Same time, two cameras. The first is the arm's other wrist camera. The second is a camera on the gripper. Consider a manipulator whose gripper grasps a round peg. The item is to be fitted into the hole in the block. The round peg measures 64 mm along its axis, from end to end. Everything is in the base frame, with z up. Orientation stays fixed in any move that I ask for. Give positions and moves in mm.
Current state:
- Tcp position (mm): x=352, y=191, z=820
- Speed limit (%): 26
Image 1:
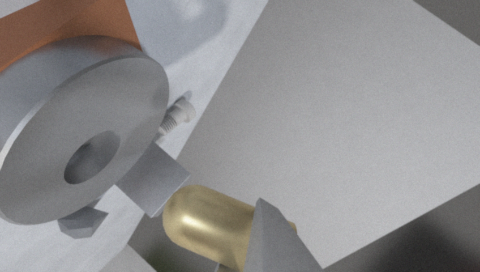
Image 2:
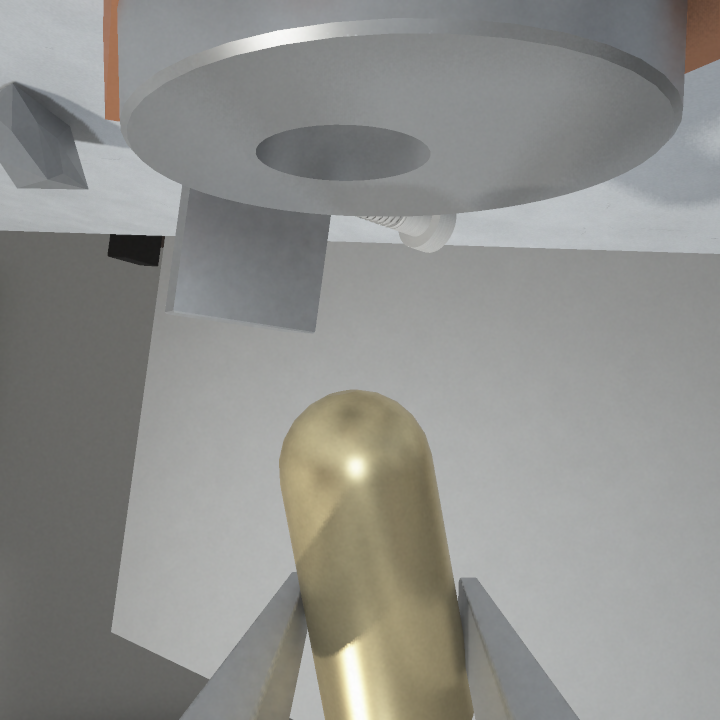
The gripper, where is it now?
x=352, y=191, z=820

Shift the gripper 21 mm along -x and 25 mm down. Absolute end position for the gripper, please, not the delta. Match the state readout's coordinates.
x=331, y=191, z=795
